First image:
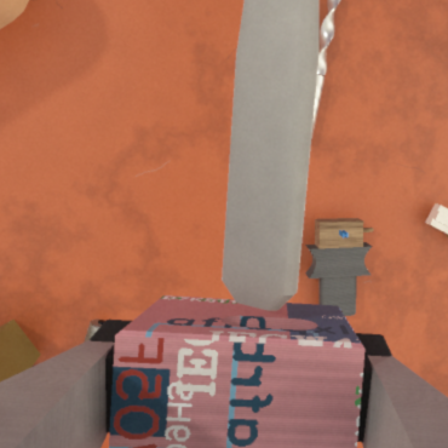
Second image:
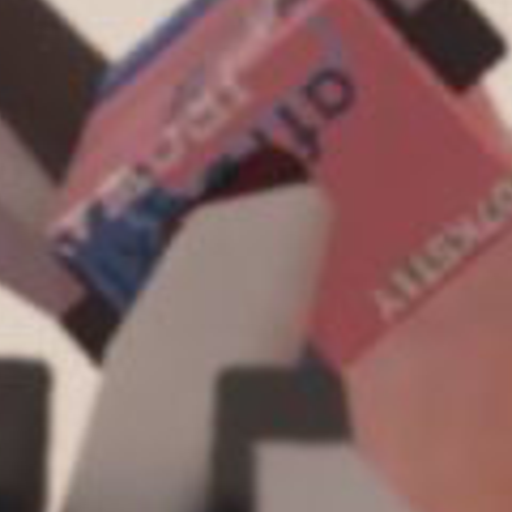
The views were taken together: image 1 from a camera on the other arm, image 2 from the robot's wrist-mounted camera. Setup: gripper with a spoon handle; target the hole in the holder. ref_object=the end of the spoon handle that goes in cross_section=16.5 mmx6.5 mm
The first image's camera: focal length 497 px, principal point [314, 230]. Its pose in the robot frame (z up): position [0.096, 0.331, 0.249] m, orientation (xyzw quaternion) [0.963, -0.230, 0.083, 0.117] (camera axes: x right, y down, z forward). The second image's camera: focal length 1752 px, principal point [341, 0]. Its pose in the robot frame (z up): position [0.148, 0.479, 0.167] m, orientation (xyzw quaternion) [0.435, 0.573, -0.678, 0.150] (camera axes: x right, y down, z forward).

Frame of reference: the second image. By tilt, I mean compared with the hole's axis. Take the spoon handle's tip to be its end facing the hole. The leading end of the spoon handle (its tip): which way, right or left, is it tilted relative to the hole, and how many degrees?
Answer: Right, 6°
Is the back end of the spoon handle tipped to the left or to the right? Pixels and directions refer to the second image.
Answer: left
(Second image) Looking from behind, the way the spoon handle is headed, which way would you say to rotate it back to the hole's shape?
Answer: Counterclockwise.
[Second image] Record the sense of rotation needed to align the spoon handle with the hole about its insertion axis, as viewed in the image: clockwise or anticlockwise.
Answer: anticlockwise
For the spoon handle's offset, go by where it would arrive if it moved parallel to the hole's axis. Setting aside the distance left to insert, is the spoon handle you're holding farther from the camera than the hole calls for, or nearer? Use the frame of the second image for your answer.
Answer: Nearer
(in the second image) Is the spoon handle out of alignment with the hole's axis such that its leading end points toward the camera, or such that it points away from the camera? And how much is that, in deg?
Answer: Away, 5°
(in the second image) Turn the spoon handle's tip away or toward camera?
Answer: toward
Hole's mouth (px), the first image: [269, 322]
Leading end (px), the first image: [257, 304]
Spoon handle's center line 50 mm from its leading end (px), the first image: [277, 47]
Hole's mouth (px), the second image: [236, 215]
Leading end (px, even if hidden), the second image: [262, 216]
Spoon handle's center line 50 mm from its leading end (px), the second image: [202, 357]
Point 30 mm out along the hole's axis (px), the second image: [230, 315]
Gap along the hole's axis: 3.3 mm
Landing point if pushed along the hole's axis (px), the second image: [262, 207]
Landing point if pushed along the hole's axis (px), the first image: [256, 320]
